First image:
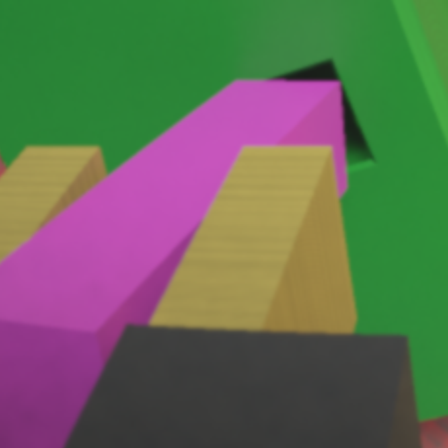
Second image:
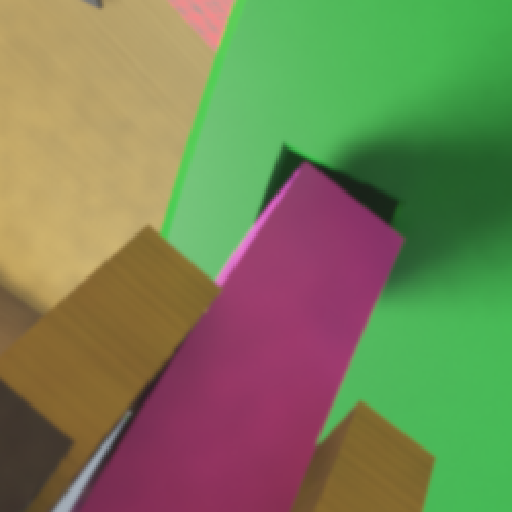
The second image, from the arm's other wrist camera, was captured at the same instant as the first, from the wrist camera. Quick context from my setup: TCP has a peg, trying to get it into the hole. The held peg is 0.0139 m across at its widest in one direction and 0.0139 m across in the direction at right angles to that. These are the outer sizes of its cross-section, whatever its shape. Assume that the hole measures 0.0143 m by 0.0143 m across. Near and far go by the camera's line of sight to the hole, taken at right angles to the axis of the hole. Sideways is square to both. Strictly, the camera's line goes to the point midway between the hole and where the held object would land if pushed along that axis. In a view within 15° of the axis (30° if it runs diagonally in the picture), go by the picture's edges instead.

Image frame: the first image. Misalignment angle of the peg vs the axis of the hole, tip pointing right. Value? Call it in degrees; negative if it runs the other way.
8
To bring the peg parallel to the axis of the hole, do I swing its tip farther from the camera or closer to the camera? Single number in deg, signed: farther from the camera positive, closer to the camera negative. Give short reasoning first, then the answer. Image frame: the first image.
If it were straight, the peg would be seen about 29° from end-on
It's seen about 27° from end-on
Its rear end leans 29 - 27 = 2° closer to the camera, so its tip points farther from the camera
Answer: -2
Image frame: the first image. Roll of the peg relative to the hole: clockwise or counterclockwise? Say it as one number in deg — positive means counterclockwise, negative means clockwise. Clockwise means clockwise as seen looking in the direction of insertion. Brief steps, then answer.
Across its tip, its midline runs from (286, 81) to (296, 185)
Matched to the hole, that would run from (272, 83) to (310, 183)
So it's rolled about 17° clockwise
Answer: -17
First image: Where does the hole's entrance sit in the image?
(300, 129)
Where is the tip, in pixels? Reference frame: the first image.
(291, 134)
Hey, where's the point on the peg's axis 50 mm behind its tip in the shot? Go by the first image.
(99, 335)
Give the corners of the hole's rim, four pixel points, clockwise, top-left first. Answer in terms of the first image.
(229, 96), (329, 63), (370, 161), (273, 190)
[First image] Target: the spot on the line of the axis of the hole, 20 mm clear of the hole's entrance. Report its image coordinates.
(262, 207)
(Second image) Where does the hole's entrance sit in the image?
(321, 228)
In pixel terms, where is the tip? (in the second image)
(321, 238)
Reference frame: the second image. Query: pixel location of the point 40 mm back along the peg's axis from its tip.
(186, 489)
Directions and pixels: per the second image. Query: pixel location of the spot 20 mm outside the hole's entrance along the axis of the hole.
(259, 305)
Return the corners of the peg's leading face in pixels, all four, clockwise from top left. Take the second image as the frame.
(305, 161), (404, 238), (337, 310), (243, 238)
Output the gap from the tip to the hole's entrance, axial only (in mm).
1.6 mm
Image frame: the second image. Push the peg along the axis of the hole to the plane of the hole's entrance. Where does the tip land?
(326, 233)
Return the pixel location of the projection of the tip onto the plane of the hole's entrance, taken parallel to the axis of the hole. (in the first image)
(294, 128)
